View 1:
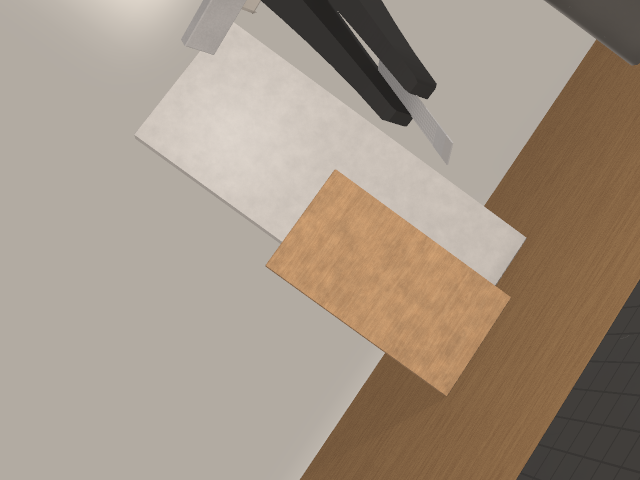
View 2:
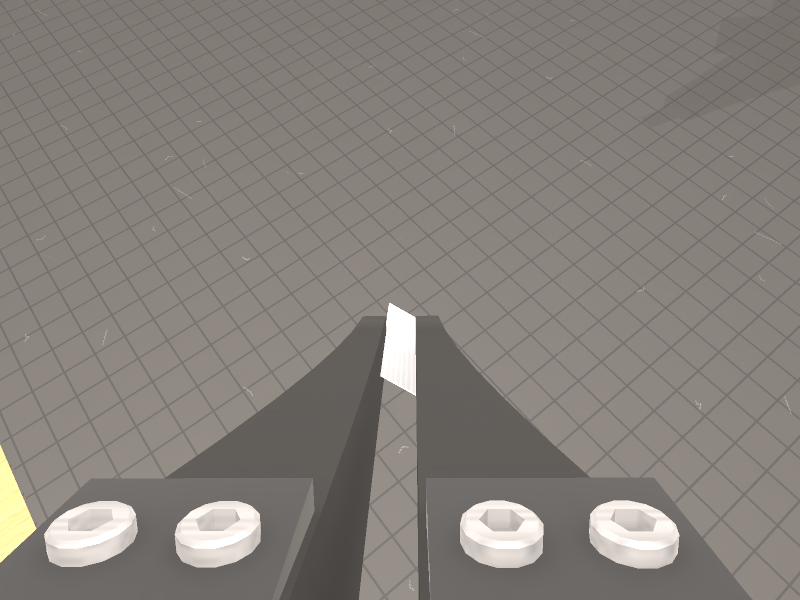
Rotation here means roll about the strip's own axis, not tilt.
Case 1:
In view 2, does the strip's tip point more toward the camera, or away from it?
away
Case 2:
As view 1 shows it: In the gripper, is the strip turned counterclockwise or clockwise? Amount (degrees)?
counterclockwise, 31.2°
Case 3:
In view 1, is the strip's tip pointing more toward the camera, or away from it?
toward
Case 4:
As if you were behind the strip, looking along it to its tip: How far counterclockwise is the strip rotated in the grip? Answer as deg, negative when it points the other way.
-31.2
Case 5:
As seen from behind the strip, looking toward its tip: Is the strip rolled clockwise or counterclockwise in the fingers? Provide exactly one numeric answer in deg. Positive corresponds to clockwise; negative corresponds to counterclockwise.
31.2
